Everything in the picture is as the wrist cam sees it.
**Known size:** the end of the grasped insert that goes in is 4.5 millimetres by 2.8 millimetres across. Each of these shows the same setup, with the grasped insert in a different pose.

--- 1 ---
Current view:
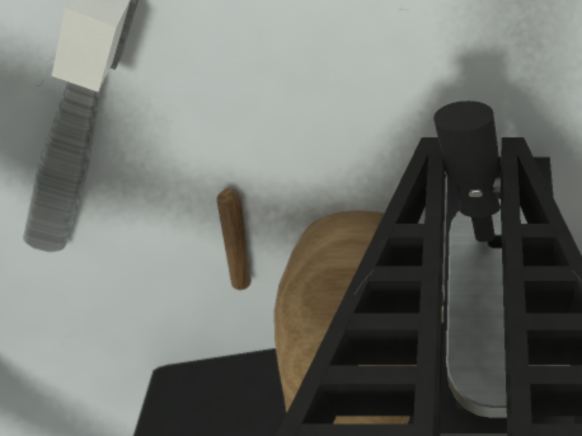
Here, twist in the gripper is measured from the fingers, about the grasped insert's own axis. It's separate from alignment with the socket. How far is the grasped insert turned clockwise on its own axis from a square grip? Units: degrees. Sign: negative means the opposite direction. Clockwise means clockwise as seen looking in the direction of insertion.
0
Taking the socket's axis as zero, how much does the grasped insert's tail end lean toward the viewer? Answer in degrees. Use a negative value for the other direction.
1
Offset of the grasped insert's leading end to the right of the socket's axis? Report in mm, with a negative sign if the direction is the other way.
-3

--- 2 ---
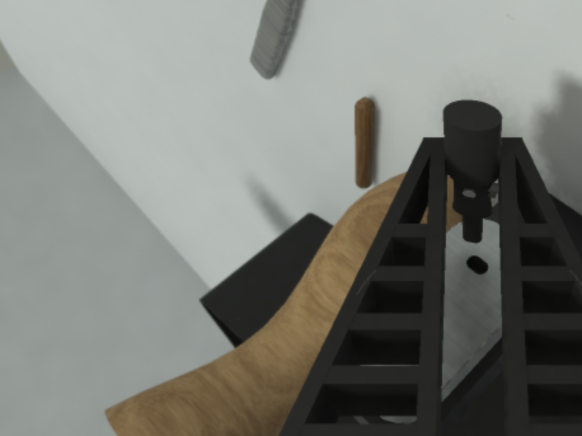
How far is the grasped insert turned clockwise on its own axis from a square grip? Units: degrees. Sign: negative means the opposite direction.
13
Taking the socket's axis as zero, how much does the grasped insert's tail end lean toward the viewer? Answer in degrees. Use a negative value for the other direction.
0
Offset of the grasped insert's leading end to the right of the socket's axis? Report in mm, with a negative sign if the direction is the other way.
-1

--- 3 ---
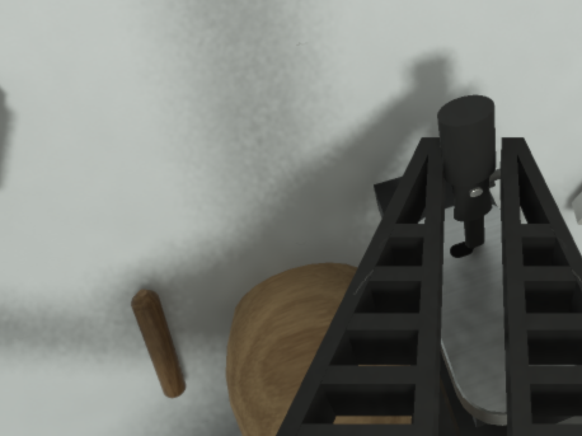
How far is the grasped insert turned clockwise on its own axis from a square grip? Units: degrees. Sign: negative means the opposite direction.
-23
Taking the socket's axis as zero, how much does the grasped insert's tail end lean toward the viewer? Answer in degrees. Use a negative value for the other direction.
-2
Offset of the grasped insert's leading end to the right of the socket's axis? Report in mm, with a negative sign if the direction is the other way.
3

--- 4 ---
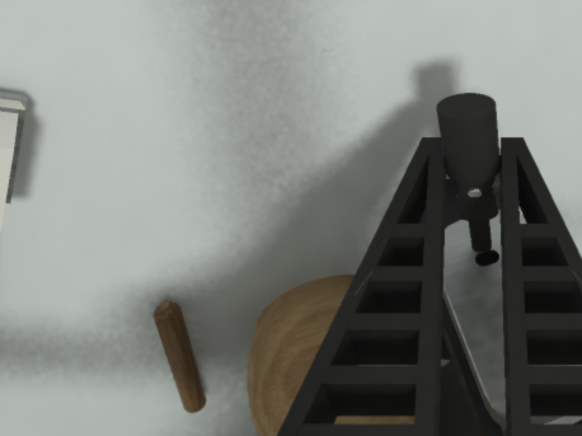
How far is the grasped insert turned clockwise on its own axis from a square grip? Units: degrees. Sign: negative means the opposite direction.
0
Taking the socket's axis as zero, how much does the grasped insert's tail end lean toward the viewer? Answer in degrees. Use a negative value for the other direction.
-4
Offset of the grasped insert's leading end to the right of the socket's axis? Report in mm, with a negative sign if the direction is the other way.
-1

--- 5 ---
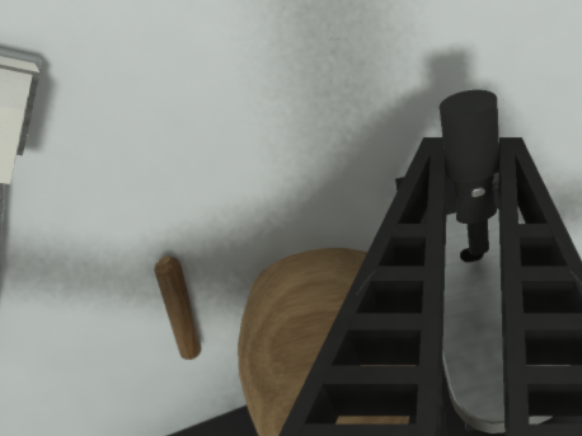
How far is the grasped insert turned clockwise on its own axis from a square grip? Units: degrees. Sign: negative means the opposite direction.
-17
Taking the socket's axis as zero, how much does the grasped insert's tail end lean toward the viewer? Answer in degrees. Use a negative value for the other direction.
-9
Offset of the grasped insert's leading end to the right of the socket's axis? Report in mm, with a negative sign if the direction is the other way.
2

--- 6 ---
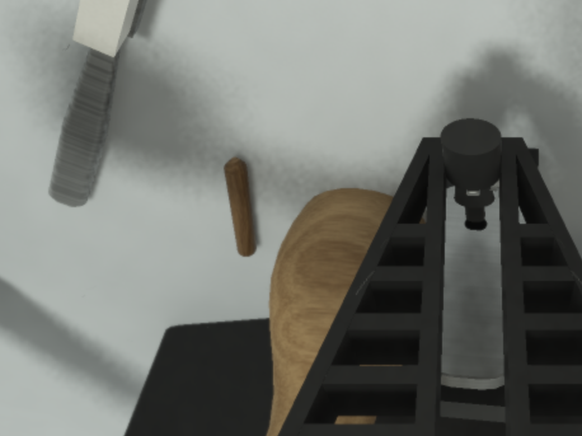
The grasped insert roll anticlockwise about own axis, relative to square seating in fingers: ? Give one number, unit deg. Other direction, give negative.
-3
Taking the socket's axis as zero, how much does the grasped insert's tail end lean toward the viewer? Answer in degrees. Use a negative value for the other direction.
13
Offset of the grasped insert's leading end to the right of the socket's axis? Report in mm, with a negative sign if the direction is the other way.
0
